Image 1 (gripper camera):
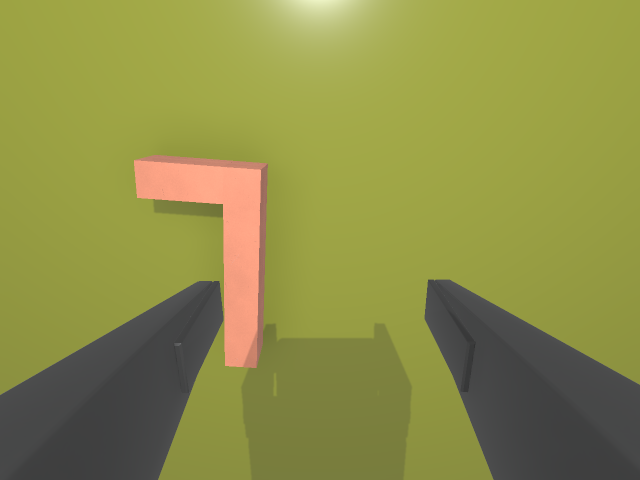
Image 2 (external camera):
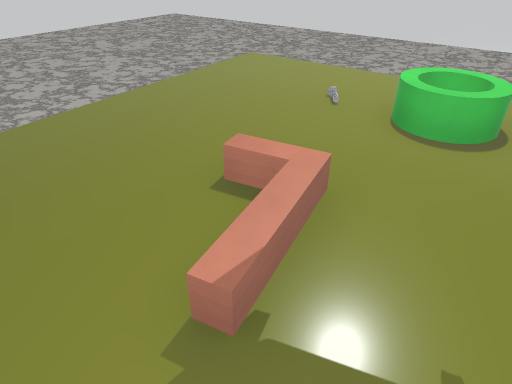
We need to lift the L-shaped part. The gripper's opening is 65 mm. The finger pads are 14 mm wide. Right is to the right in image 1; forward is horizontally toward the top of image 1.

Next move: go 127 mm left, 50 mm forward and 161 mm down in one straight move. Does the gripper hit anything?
No.
